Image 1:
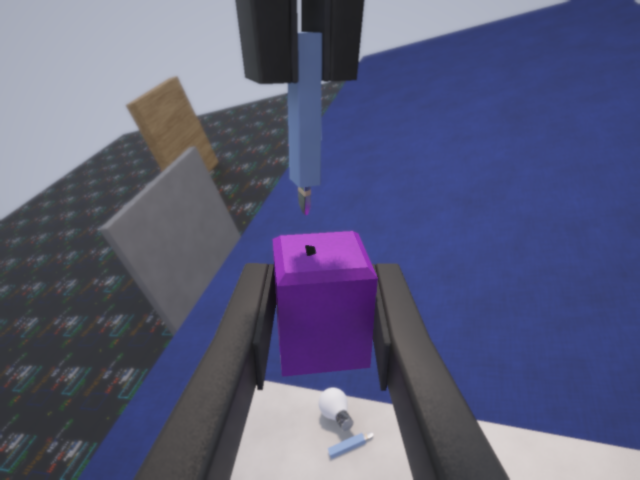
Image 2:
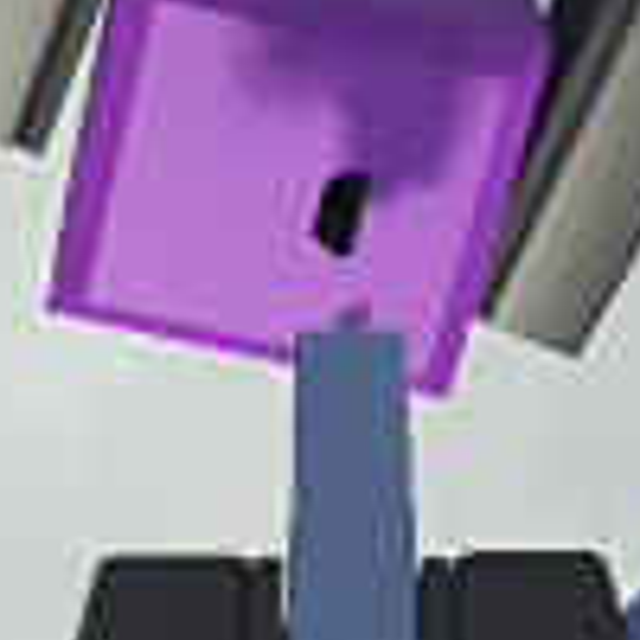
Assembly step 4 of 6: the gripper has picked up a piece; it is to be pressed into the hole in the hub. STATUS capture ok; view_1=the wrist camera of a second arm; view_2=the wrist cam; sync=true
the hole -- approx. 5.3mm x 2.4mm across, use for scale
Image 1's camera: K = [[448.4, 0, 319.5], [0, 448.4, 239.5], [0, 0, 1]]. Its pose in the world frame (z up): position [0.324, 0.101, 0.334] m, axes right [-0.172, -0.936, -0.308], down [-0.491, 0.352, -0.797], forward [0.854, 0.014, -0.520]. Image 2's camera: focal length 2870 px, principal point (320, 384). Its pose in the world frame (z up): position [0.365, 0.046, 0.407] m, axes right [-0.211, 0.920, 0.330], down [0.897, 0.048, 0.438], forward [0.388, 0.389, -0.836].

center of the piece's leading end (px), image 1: (305, 213)
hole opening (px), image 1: (310, 250)
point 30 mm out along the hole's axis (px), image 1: (309, 126)
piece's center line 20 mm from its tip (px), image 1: (304, 127)
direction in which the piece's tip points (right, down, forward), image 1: [-0.01, 0.90, 0.44]
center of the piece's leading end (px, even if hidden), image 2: (349, 325)
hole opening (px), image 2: (340, 211)
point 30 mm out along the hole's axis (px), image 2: (359, 451)
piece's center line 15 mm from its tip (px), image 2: (350, 468)
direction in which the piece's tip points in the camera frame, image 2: [0.01, -0.46, 0.89]
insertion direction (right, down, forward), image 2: [-0.02, -0.40, 0.92]
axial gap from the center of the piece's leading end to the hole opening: 9 mm
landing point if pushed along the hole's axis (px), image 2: (344, 263)
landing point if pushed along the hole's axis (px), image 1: (305, 244)

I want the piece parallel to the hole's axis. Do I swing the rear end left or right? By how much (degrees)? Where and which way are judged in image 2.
2° right

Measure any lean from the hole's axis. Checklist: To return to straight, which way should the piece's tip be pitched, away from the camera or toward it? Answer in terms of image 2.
The tip should be pitched 3° away from the camera.

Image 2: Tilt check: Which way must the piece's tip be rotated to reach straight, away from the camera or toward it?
The tip must be rotated 3° away from the camera.

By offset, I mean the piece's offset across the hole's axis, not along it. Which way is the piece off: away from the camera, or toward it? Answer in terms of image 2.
away

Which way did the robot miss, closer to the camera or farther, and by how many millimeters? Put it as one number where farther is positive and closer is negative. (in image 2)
+3 mm

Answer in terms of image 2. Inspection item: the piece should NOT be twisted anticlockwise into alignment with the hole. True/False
True
